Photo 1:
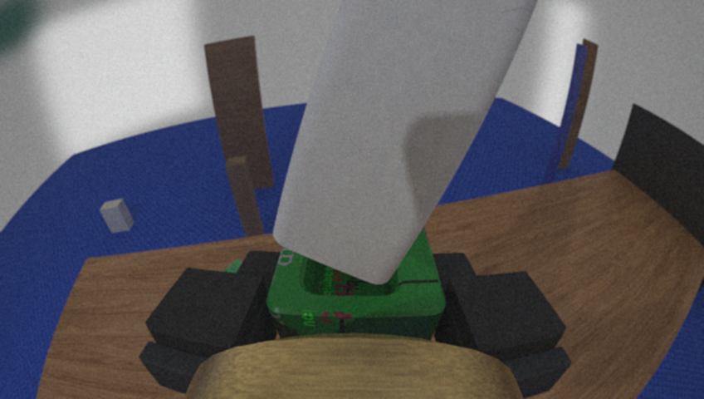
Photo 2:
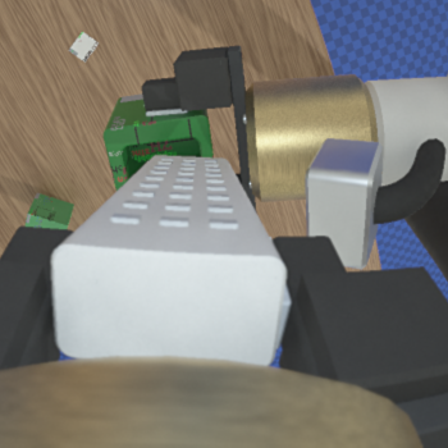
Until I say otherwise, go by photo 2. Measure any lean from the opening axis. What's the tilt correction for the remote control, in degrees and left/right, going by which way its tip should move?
3° left

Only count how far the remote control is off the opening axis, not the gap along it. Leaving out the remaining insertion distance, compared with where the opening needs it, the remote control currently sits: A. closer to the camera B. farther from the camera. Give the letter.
A

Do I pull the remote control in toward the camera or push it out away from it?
Push it out away from the camera, 2 mm.

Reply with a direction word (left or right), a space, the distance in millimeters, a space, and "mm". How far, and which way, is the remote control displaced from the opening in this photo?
right 12 mm

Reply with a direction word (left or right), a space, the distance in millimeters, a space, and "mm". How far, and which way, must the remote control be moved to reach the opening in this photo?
left 12 mm

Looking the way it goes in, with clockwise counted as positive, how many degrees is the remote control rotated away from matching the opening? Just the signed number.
+10

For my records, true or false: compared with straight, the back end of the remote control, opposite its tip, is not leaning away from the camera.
True

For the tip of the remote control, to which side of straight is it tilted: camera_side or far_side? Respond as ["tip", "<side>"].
["tip", "far_side"]
